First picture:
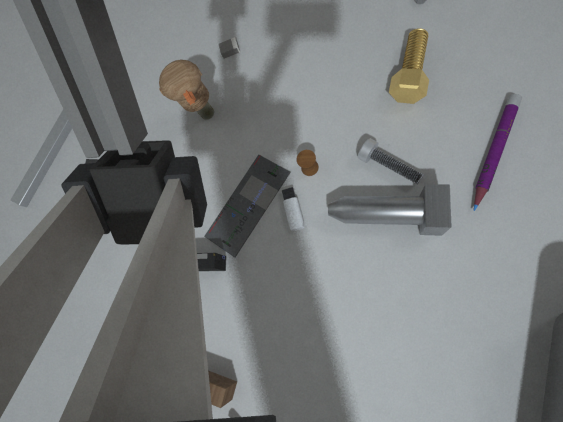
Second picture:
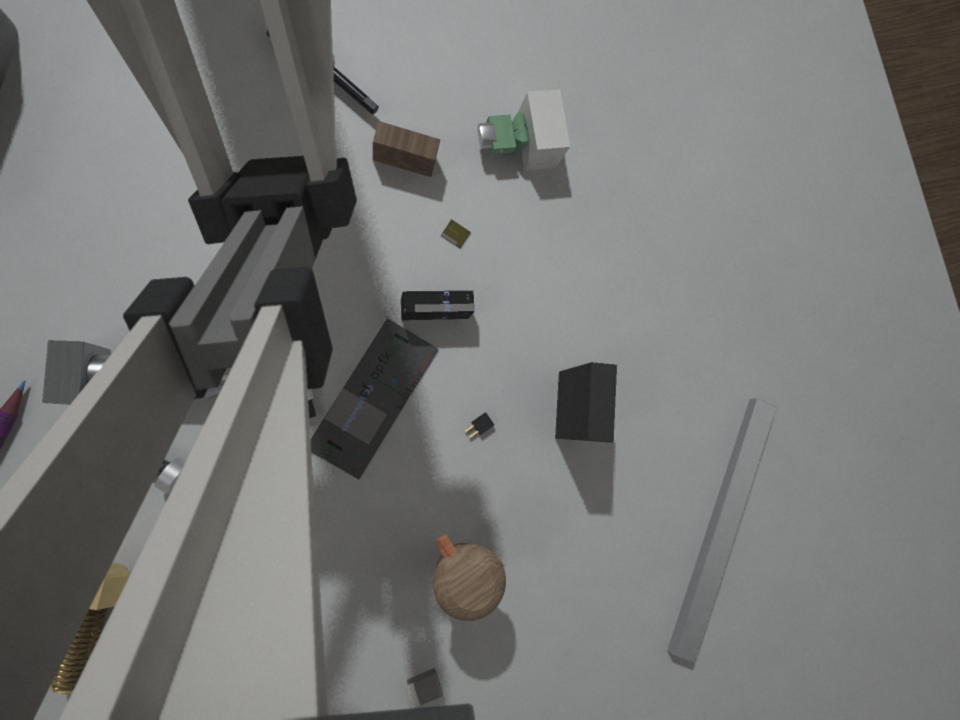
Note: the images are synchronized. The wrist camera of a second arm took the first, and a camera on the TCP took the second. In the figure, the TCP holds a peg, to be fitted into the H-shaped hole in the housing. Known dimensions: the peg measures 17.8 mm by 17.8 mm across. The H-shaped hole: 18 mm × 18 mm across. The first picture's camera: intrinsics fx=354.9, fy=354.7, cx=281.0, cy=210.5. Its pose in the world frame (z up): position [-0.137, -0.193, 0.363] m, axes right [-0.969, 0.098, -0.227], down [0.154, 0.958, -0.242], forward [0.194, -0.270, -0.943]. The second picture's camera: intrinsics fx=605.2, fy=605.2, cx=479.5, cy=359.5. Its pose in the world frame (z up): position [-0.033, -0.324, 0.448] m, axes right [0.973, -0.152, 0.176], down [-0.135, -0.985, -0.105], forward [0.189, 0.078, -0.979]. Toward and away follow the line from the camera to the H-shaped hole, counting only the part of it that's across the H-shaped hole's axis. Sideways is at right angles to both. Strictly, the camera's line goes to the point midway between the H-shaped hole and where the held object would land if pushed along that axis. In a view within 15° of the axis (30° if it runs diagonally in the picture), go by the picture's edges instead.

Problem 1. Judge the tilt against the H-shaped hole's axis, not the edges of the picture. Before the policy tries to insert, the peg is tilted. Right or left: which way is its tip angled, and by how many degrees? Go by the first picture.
Right, 2 degrees
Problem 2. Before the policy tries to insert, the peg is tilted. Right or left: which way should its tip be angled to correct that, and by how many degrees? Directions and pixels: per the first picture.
Left, 2 degrees
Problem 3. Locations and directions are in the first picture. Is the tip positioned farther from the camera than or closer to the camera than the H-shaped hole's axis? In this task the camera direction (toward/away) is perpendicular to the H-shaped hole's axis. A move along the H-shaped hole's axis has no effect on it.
farther
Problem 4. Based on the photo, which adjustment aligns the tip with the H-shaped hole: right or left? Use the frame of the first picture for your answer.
right
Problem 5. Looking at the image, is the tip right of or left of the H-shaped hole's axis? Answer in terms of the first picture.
left
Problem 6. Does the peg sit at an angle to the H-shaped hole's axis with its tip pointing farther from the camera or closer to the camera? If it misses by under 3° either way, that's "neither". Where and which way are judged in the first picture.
neither
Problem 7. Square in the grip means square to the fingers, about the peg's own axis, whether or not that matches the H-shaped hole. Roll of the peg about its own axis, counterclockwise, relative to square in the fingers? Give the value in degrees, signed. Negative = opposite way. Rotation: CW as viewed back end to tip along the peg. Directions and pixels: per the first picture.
0
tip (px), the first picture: (118, 146)
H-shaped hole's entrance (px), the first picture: (132, 153)
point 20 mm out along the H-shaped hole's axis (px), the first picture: (116, 103)
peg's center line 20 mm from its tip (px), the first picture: (98, 95)
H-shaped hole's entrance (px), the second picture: (269, 232)
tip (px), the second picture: (281, 235)
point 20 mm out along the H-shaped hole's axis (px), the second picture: (254, 259)
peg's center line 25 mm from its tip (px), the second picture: (264, 269)
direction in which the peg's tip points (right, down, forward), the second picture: [-0.08, -0.55, 0.83]
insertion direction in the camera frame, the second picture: [-0.05, -0.57, 0.82]
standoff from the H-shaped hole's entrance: 3.3 mm
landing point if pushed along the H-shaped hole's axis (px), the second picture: (283, 231)
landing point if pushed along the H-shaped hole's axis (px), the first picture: (121, 154)
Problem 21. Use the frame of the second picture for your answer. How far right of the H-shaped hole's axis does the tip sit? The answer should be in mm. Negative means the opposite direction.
+3.6
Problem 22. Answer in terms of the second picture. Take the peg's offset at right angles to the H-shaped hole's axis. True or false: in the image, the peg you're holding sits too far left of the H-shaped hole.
False
